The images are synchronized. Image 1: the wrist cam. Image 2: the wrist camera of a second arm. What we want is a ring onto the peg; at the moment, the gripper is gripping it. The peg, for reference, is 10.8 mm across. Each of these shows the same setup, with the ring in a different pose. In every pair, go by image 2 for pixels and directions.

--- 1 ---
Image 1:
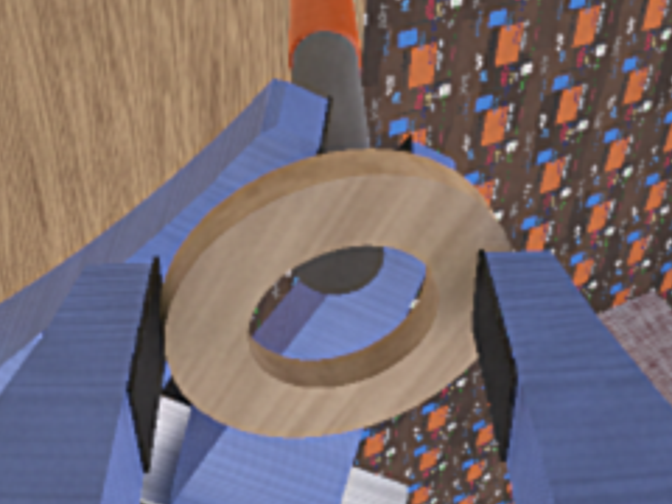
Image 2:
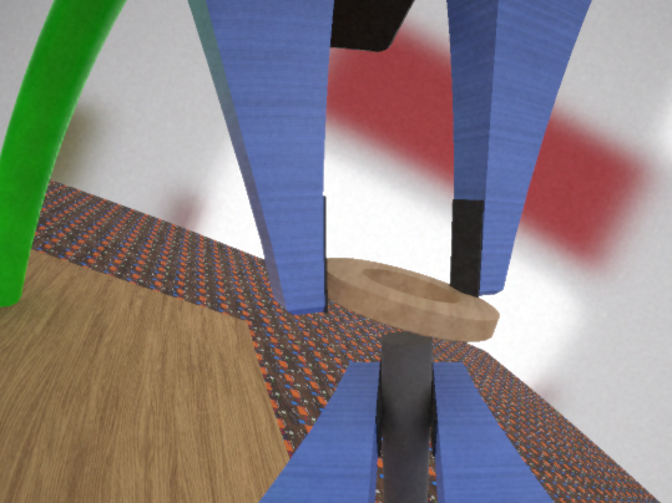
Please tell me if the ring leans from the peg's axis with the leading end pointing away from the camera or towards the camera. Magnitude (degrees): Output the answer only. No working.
away, 2 degrees
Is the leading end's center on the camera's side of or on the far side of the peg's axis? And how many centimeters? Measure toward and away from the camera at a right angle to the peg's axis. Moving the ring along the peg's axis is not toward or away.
camera's side, 0.03 cm
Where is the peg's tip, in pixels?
[407, 338]

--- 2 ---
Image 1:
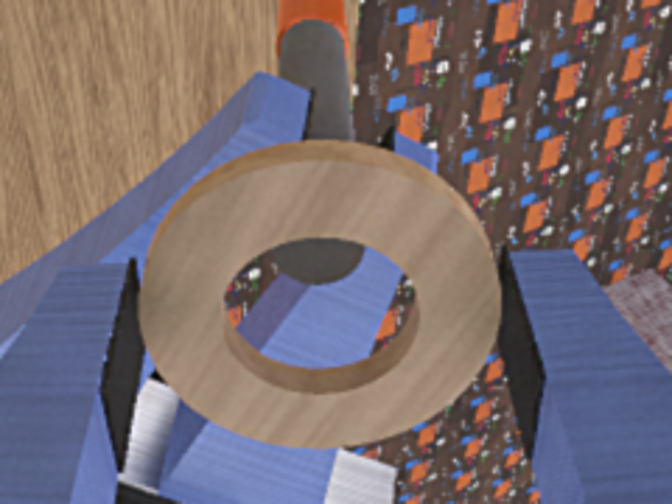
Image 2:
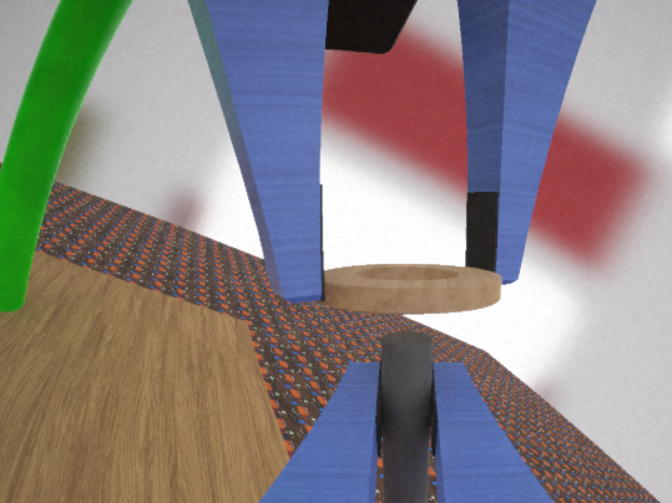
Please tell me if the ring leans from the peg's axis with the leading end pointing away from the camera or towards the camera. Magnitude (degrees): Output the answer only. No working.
0 degrees
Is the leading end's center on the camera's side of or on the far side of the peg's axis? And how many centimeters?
0.00 cm
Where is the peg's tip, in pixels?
[407, 338]
